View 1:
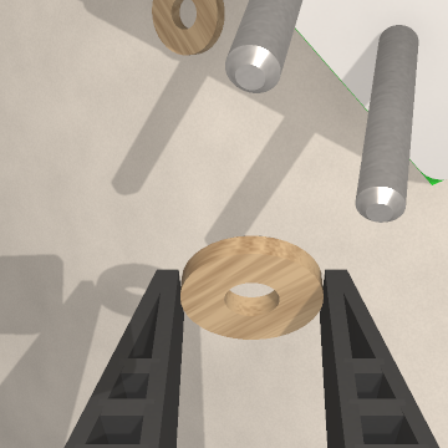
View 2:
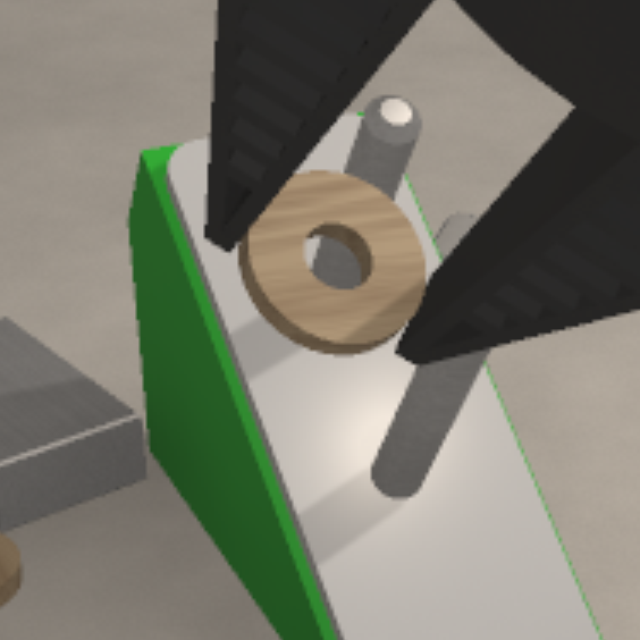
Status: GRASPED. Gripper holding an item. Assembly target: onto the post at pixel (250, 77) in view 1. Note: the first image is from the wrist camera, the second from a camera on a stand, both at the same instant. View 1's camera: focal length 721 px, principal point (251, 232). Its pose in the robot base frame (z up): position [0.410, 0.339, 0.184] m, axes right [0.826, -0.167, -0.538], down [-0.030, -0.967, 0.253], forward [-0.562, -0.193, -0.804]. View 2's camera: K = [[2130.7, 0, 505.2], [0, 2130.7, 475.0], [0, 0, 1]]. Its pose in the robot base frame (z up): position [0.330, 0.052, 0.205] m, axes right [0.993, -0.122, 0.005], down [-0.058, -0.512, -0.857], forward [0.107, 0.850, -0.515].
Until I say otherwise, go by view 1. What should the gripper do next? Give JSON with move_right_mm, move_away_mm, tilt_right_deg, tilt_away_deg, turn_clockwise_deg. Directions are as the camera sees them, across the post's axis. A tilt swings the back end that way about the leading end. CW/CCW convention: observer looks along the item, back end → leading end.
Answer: {"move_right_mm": -9.4, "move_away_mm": -34.9, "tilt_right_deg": -11, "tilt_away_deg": 2, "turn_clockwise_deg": 0}
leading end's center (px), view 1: (251, 281)
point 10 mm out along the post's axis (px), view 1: (236, 118)
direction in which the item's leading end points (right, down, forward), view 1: [0.00, -0.74, 0.67]
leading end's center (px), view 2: (327, 269)
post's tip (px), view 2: (395, 111)
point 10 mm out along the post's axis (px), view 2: (411, 69)
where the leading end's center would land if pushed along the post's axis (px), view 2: (314, 307)
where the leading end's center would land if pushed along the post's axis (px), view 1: (262, 241)
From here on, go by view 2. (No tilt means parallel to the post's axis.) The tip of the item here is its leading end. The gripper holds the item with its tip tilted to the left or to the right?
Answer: The tip is tilted to the left.
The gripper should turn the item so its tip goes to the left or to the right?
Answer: So the tip goes to the right.
